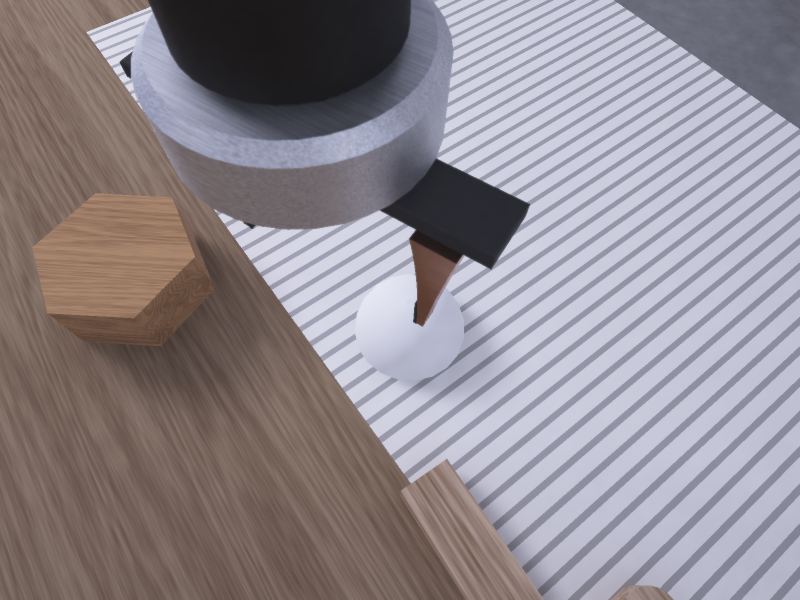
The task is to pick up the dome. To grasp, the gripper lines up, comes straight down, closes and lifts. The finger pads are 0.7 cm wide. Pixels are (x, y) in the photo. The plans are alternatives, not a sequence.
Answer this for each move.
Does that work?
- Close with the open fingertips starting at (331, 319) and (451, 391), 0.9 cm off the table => No
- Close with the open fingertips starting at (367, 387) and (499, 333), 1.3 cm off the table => No
